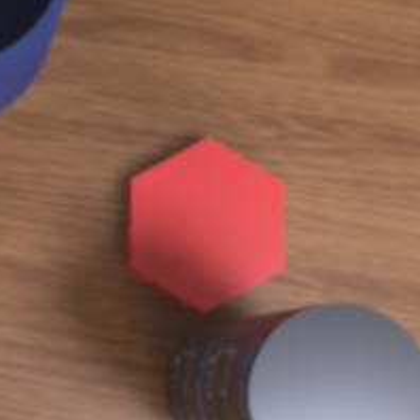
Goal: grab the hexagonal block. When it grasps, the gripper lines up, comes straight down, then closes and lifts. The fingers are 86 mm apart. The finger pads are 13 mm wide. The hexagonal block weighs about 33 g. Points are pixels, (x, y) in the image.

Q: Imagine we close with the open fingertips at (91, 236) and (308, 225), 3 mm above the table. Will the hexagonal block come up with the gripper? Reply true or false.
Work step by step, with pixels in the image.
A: Way in: clear.
The fingers overlap it by 9 mm from their tips.
Width at the pads: 59 mm
Once gripped, the pads press on it about 5° from head-on.
Weight: about 33 g
Center of mass: (203, 226), 2 mm horizontally from the middle of where it's gripped
The pads can hold that.
Answer: true
